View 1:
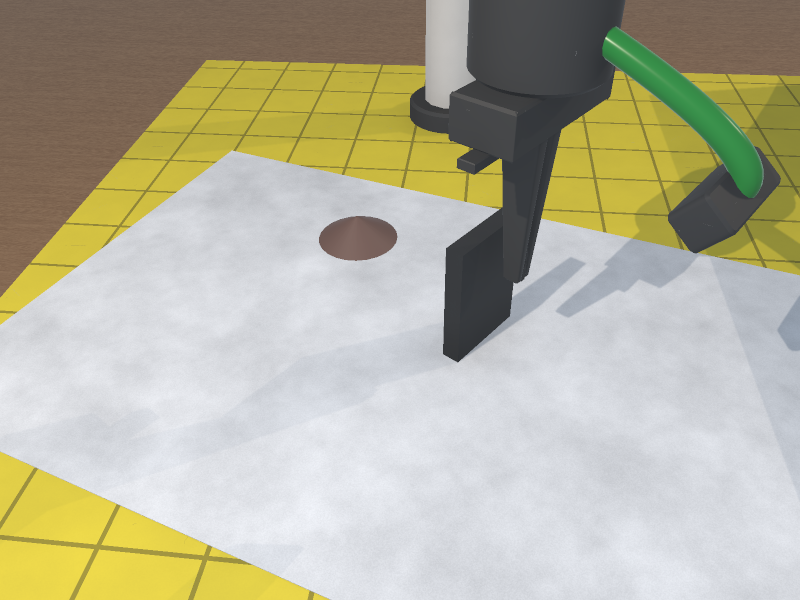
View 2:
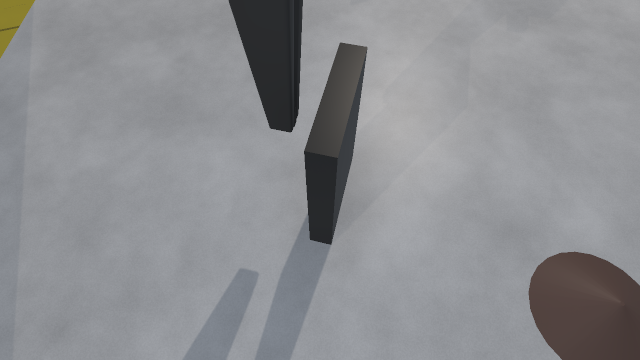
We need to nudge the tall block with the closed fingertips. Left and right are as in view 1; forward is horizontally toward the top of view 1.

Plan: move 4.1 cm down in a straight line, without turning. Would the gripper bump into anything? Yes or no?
No
